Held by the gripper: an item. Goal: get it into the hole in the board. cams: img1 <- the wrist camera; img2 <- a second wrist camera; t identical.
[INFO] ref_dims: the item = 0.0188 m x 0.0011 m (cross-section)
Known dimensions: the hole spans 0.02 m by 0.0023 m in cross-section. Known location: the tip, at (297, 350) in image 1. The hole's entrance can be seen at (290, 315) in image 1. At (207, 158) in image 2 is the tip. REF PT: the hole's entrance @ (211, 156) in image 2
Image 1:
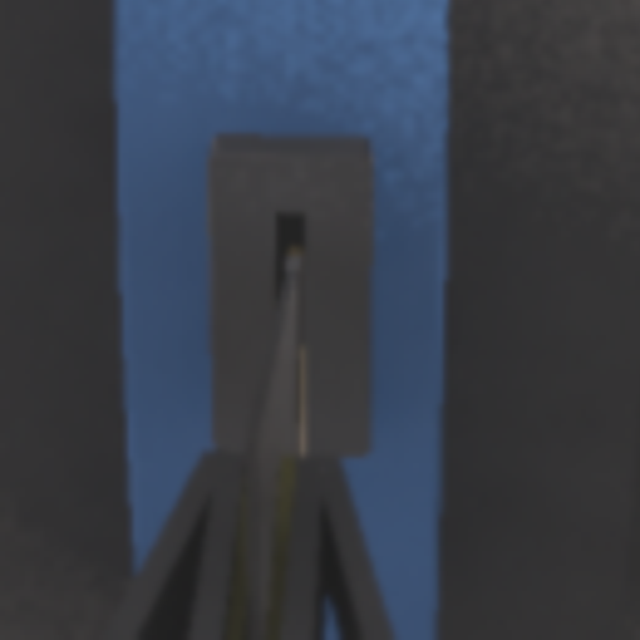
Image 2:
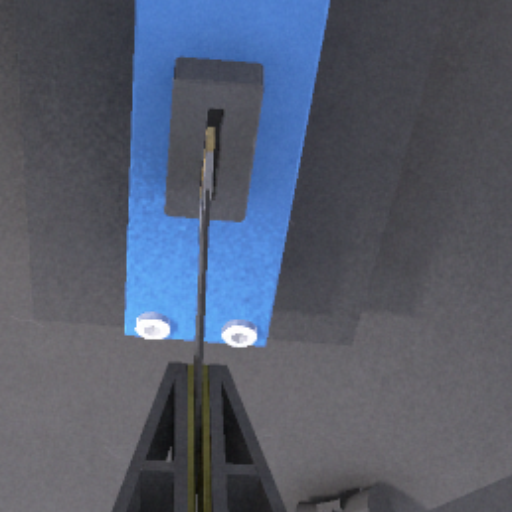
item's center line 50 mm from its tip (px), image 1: (257, 580)
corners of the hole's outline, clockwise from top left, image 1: (275, 214), (304, 214), (305, 410), (277, 409)
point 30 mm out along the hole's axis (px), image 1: (278, 511)
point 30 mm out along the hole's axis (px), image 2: (202, 321)
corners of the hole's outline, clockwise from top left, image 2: (208, 109), (223, 110), (213, 199), (199, 198)
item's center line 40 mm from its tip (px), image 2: (195, 429)
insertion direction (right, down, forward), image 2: [0.06, -0.67, 0.74]
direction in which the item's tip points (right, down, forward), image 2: [0.06, -0.83, 0.55]
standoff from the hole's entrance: 2 mm
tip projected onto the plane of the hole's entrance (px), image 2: (208, 146)
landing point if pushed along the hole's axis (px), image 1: (297, 337)

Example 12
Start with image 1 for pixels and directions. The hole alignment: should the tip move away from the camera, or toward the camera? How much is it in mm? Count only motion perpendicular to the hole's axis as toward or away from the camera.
toward, 2 mm

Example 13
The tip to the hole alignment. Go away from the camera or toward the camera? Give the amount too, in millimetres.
toward, 2 mm

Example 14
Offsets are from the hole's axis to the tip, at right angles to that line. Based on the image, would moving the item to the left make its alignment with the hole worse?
No

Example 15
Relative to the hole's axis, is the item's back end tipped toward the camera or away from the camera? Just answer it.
toward

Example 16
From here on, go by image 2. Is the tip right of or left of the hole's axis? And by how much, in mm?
0 mm
